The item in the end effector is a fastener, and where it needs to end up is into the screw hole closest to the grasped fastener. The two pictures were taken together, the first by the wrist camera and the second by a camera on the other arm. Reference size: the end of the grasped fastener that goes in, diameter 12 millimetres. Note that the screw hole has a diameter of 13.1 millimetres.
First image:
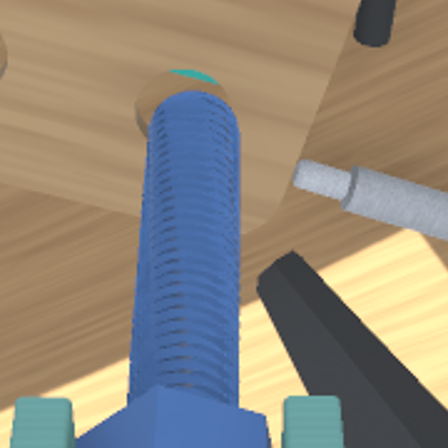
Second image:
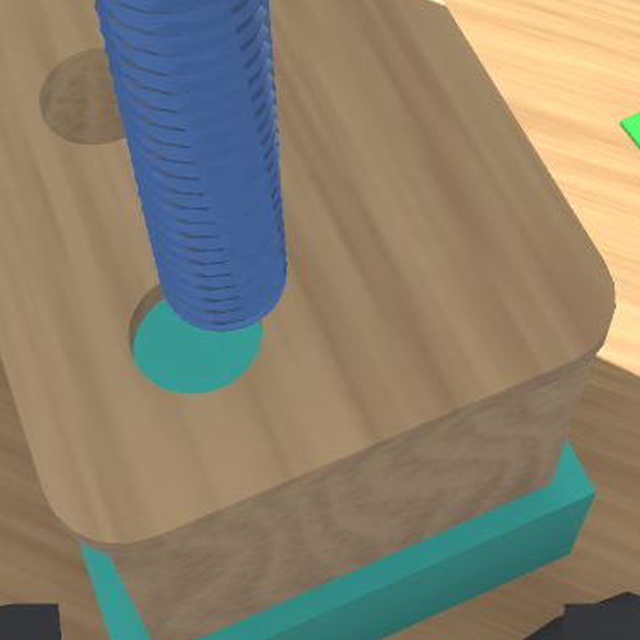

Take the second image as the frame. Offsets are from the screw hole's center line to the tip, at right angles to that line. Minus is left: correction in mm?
-3.6 mm

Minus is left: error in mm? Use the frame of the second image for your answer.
3.6 mm

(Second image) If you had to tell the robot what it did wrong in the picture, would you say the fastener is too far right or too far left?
I'd say it's too far right.
